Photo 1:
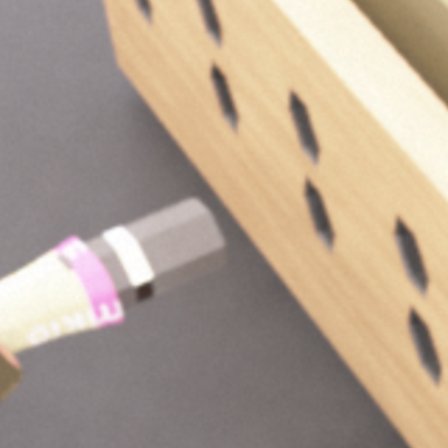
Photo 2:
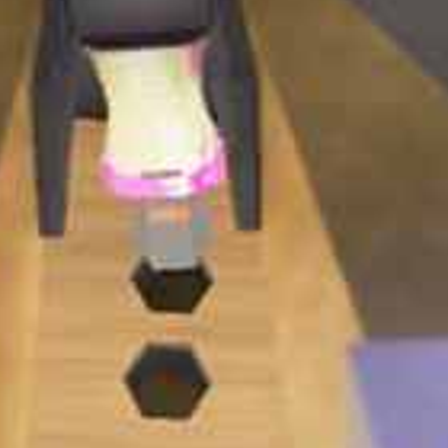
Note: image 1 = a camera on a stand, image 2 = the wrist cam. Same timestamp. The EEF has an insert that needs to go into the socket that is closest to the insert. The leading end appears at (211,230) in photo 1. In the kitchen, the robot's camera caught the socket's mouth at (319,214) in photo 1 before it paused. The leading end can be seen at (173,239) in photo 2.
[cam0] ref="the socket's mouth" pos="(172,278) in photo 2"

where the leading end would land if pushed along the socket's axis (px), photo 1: (315,198)
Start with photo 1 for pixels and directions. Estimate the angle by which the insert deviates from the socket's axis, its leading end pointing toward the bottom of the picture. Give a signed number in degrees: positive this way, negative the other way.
-6
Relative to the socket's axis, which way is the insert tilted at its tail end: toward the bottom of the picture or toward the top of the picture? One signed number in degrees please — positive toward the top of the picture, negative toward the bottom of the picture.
-6
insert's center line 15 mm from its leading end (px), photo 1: (81,286)
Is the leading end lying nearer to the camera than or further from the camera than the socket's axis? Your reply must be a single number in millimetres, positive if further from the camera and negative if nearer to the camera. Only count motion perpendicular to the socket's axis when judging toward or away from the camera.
-0.7
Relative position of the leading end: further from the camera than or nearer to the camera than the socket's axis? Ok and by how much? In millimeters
0.7 mm nearer
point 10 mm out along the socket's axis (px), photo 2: (170,231)
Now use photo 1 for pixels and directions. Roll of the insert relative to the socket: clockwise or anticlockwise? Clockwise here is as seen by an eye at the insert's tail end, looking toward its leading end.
anticlockwise
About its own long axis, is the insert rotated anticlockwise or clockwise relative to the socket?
anticlockwise
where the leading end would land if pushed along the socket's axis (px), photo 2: (175,294)
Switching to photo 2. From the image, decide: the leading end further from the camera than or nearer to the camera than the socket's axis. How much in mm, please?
1.9 mm nearer
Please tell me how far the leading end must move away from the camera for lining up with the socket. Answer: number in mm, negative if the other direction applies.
1.9
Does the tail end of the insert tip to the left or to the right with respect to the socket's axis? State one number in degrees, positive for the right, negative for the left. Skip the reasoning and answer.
-3
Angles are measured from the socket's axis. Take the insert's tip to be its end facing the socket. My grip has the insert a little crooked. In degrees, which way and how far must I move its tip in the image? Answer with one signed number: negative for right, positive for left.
3°
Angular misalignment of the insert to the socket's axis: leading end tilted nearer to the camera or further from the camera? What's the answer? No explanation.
nearer
